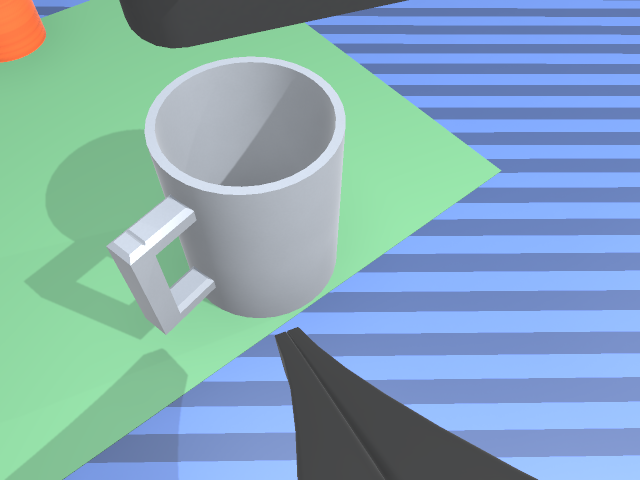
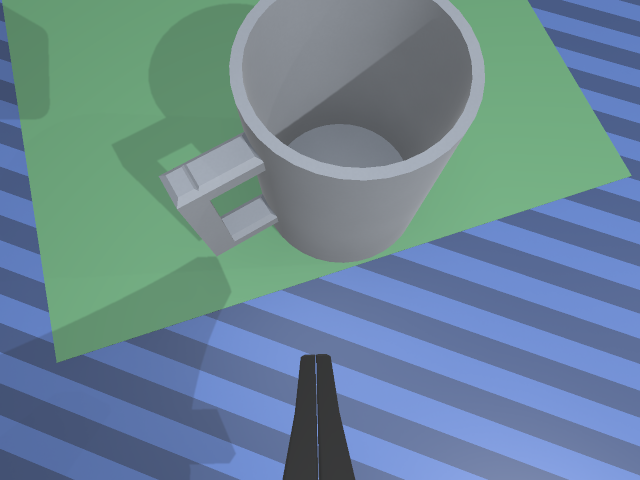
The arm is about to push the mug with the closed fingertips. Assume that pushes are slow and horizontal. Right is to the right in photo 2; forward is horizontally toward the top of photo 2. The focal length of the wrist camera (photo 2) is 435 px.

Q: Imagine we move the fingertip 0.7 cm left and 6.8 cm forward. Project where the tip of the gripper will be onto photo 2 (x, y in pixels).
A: (295, 136)

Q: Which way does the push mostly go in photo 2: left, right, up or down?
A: up

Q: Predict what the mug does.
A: It slides, and turns clockwise by about 15° (seen from above).

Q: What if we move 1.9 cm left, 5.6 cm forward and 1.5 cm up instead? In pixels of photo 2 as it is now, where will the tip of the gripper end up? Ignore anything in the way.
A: (246, 147)

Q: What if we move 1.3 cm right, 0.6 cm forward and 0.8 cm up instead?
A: (367, 339)

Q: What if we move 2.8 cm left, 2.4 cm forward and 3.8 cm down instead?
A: (238, 299)
